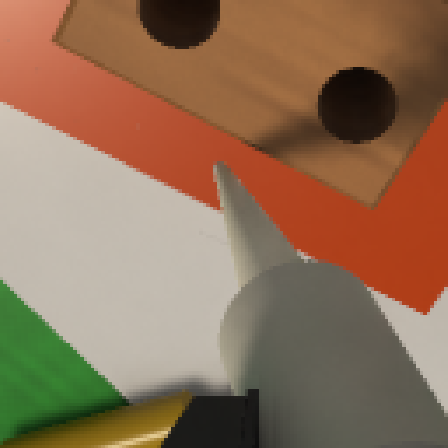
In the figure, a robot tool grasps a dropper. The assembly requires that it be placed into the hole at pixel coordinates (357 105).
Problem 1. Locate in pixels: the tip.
[220, 168]
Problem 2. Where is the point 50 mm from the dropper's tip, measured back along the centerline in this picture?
[290, 314]
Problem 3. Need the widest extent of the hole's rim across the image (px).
80 px
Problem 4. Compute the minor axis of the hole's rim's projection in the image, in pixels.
76 px
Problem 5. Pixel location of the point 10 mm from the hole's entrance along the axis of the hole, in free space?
[358, 131]
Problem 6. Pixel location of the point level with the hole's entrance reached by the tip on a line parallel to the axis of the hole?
[221, 163]
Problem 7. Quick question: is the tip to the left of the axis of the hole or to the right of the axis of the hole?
Left
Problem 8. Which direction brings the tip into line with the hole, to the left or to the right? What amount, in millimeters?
Right, 20 mm
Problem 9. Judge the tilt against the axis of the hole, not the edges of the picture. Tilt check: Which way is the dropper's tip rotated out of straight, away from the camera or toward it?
The tip is rotated 4.6° away from the camera.
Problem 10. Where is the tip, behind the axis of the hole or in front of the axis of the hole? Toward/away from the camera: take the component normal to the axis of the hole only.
Behind
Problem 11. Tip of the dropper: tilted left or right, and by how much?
Left by 13.4°
